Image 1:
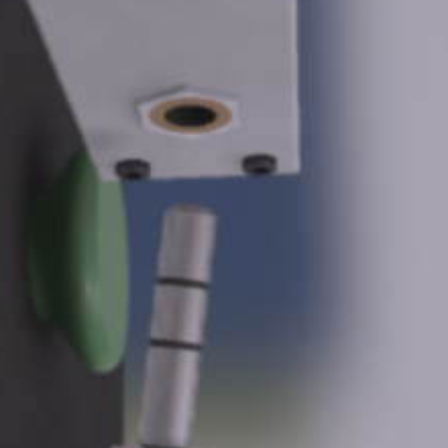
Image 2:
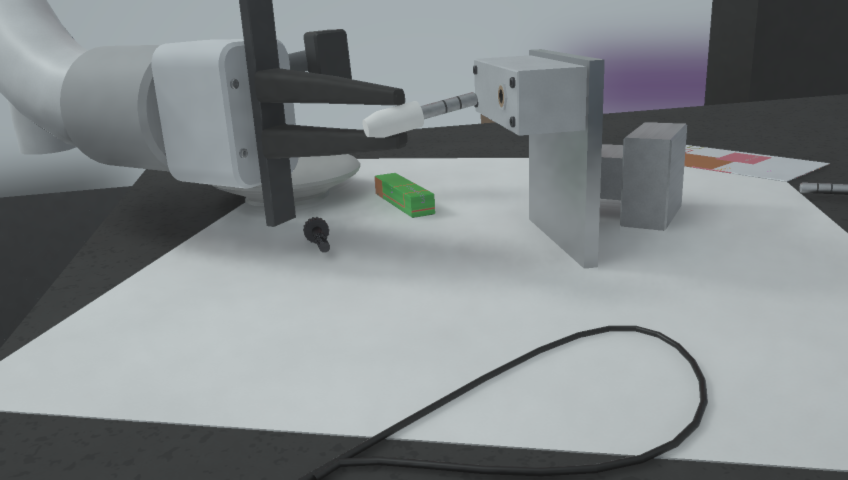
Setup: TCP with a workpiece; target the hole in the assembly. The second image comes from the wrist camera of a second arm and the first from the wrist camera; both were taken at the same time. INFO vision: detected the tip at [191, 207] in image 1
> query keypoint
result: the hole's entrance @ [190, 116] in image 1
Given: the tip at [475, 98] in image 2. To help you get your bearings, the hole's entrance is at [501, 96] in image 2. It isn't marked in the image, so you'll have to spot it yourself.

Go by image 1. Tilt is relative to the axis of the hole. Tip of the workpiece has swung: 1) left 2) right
2
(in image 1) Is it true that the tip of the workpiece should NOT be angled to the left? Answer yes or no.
no
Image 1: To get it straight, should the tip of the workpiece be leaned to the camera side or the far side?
Lean it 13° to the far side.
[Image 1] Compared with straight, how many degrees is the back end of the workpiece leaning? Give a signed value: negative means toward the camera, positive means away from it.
+13°
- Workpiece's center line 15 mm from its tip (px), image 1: [177, 329]
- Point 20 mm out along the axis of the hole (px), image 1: [192, 266]
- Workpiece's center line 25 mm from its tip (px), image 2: [428, 111]
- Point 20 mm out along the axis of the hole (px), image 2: [460, 99]
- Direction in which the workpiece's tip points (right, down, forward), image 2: [0.90, -0.30, 0.30]
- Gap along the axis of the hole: 1.24 cm
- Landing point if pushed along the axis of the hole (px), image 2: [501, 96]
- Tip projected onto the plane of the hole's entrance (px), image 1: [190, 115]
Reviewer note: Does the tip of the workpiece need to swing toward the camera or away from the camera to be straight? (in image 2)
The tip needs to swing 12° toward the camera.
